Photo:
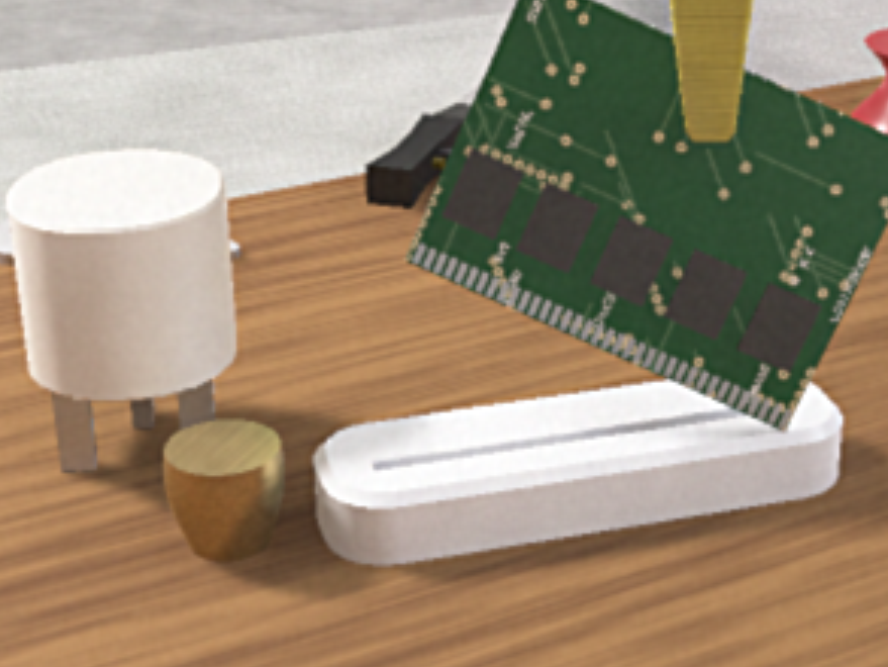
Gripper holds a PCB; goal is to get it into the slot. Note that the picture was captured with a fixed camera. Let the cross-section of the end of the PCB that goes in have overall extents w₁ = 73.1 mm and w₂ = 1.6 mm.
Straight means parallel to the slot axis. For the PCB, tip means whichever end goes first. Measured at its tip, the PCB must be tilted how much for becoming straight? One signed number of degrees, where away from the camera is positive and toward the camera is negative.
+14°
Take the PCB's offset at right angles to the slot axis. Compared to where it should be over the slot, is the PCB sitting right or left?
right
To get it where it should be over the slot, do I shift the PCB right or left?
left
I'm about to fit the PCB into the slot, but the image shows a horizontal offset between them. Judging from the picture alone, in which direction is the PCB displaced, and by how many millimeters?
Right, 2.0 mm.
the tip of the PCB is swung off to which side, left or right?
left
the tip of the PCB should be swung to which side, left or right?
right
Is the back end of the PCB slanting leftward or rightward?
It slants rightward.
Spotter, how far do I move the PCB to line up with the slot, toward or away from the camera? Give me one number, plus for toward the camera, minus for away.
+7.1 mm
